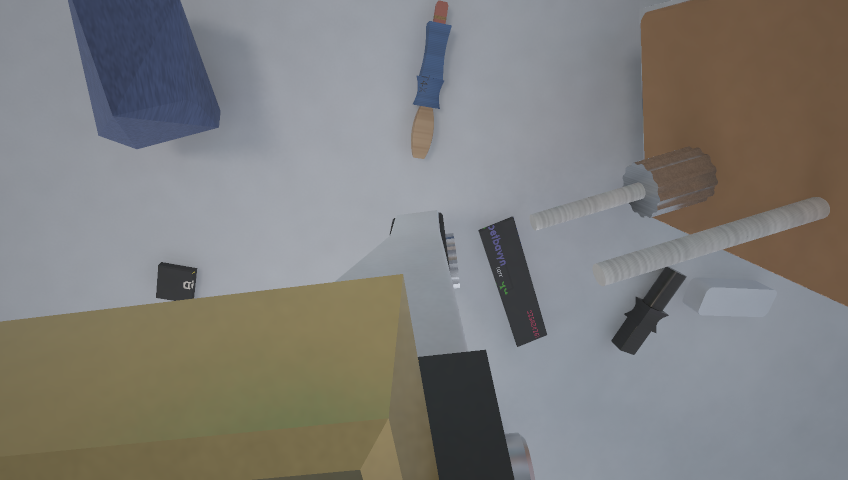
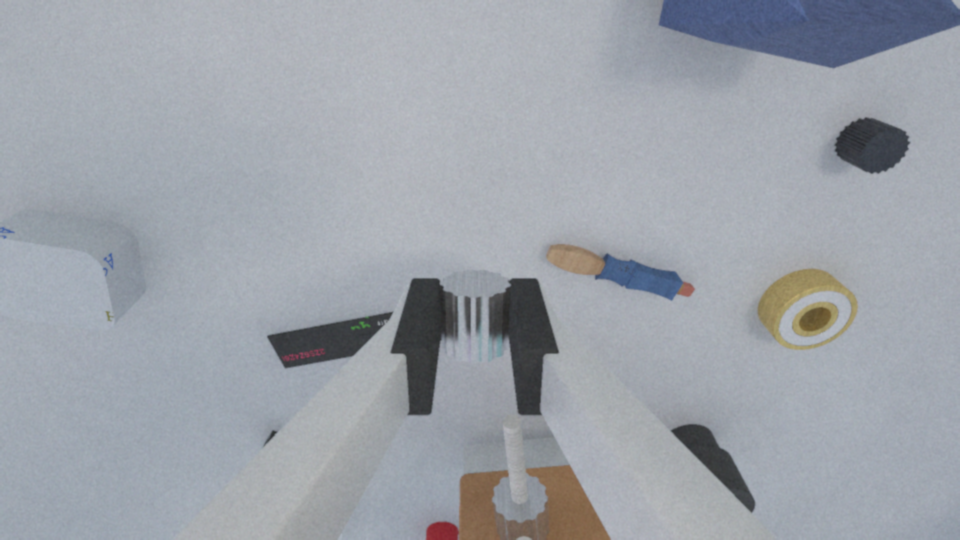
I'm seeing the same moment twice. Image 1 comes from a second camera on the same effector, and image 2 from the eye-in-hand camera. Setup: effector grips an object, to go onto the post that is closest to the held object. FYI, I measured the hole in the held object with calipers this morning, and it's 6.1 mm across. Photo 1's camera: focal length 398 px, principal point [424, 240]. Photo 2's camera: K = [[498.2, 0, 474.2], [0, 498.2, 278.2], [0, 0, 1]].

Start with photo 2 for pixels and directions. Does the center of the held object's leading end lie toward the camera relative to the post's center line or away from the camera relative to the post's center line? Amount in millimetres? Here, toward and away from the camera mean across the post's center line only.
Away, 6.2 mm
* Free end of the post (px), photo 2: [511, 421]
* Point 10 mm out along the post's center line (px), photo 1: [505, 230]
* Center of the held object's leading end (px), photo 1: [456, 260]
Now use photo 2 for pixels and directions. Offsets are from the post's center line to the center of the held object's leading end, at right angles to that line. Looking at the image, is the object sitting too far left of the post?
Yes
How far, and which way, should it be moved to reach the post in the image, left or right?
8.1 mm right
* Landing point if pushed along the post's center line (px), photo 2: [484, 410]
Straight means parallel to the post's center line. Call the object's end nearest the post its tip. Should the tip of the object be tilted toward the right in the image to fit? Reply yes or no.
yes
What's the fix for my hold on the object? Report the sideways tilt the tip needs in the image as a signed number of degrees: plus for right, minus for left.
7°
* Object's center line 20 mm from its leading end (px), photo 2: [475, 283]
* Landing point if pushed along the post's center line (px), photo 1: [529, 238]
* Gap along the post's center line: 27.8 mm
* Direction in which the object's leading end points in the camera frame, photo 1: [0.99, -0.12, -0.05]
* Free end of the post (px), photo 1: [533, 222]
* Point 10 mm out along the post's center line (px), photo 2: [509, 399]
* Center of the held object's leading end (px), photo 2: [475, 344]
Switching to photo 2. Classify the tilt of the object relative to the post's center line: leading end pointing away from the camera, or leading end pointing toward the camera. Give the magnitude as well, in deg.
Toward, 9°
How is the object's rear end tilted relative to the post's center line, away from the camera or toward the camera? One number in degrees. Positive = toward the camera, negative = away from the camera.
-9
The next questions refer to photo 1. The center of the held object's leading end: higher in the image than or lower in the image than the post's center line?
Lower
